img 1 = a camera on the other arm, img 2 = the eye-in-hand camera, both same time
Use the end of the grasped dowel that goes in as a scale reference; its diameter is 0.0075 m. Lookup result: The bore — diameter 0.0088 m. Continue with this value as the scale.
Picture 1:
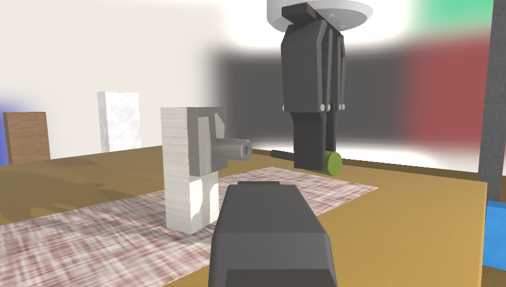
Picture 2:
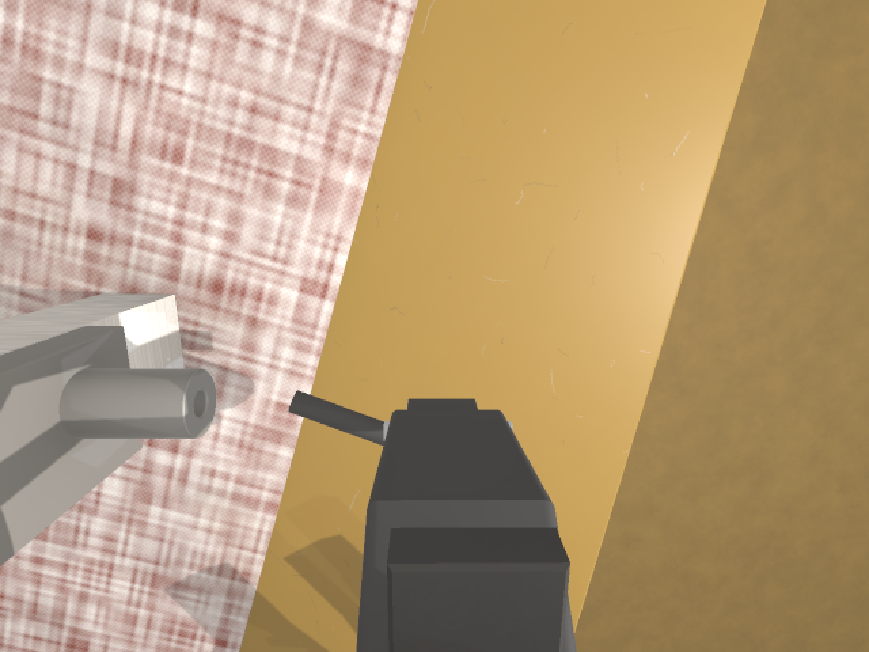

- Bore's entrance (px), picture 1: [246, 150]
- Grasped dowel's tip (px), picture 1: [273, 153]
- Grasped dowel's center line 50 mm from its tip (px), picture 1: [313, 160]
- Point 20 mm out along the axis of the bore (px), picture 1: [264, 151]
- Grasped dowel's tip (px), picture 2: [293, 400]
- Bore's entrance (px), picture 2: [201, 403]
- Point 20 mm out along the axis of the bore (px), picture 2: [263, 403]
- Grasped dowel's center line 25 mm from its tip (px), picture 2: [364, 426]
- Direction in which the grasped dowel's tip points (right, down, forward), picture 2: [-0.93, -0.36, -0.10]
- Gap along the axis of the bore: 29.4 mm
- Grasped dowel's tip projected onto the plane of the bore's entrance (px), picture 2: [202, 400]
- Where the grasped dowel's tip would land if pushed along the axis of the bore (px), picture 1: [247, 151]
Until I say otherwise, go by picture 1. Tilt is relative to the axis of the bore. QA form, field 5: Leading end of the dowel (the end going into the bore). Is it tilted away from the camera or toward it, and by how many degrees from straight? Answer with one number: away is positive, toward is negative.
21.5°
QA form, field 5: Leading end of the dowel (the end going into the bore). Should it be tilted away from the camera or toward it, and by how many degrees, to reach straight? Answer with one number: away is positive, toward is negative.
-21.5°
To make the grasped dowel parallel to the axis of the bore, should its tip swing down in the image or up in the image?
Down
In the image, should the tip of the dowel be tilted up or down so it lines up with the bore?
down
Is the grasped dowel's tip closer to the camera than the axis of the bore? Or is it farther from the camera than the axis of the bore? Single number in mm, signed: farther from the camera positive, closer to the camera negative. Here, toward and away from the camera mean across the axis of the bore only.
+0.6
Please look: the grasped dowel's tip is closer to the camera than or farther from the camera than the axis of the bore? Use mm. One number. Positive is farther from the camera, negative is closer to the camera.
+0.6
